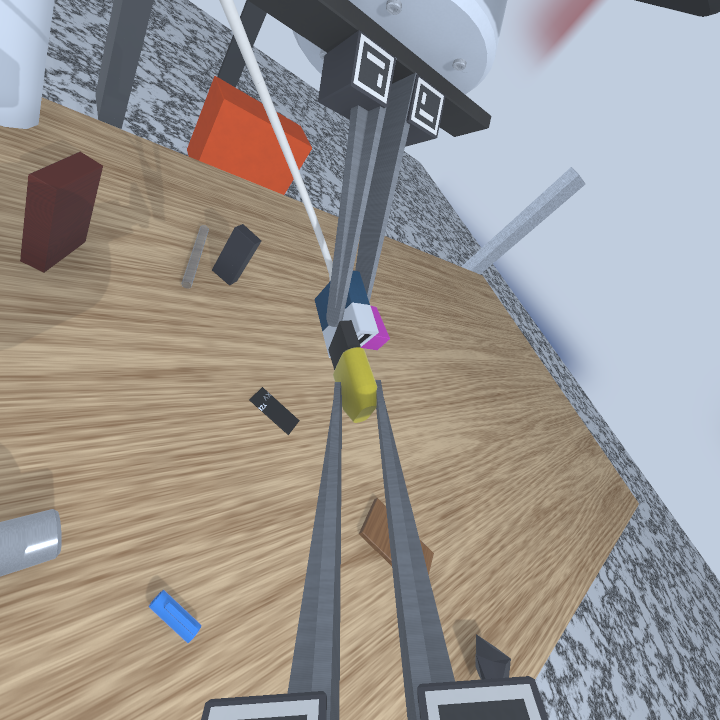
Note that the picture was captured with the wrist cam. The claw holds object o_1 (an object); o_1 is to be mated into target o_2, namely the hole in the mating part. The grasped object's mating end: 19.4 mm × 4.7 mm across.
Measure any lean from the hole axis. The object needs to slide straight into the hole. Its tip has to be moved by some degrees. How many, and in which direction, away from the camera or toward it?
5 degrees, toward the camera.

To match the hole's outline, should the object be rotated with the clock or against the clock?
with

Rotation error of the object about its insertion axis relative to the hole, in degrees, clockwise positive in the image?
-17

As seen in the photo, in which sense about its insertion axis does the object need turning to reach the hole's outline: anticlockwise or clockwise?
clockwise

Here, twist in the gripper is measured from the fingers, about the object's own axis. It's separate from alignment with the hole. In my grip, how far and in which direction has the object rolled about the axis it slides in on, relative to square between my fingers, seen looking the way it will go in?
18° clockwise

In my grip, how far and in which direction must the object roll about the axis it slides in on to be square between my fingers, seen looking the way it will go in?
18° counterclockwise

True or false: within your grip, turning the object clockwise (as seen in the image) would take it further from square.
True

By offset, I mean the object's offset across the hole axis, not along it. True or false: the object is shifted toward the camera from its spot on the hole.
True

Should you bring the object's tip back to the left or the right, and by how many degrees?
The right, 2°

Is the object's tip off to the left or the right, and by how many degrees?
The left, 2°

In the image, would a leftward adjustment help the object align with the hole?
No

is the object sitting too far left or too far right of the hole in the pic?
too far left
